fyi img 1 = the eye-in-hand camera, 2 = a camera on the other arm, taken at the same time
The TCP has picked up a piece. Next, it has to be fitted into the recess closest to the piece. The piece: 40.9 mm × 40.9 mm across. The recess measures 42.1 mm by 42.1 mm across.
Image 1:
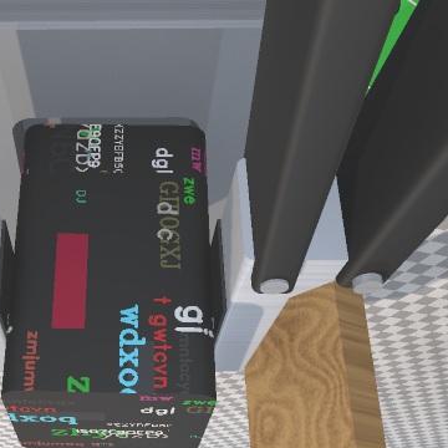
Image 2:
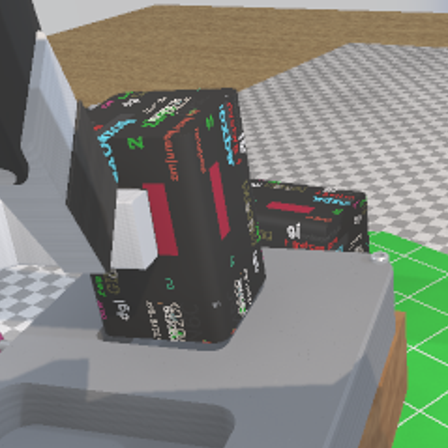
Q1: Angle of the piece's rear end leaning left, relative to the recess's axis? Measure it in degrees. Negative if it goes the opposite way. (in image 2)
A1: 2

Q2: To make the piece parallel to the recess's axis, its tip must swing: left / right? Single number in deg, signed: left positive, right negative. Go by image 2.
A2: 2

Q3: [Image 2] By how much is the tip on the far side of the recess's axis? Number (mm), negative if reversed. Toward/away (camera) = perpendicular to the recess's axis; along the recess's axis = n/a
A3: 1.3

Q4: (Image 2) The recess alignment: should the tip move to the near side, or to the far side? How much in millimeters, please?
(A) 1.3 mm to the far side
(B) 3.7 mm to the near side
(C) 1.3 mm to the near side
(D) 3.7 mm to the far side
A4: C

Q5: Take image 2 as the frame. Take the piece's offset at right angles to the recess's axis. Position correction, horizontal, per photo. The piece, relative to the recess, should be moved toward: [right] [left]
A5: Left

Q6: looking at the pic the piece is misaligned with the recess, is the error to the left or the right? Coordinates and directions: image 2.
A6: to the right

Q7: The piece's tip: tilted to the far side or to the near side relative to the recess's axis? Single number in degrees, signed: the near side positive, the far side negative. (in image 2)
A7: 0
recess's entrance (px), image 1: (106, 175)
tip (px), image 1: (114, 181)
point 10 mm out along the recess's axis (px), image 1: (106, 209)
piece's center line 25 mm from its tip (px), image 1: (112, 269)
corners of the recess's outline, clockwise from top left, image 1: (9, 118), (202, 117), (184, 221), (29, 221)
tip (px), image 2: (188, 303)
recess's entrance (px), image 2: (183, 309)
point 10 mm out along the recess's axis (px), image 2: (178, 281)
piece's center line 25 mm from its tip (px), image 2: (173, 232)
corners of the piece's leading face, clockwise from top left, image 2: (156, 268), (269, 273), (226, 344), (99, 335)
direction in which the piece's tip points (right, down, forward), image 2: [0.13, 0.89, 0.43]
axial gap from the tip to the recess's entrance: 1.1 mm
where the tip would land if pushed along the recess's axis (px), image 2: (188, 306)
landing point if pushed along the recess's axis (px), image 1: (114, 177)

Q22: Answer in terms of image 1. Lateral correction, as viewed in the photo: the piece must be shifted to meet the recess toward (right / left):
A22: Left

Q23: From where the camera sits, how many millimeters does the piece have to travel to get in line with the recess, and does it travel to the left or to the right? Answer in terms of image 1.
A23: 2.0 mm, to the left
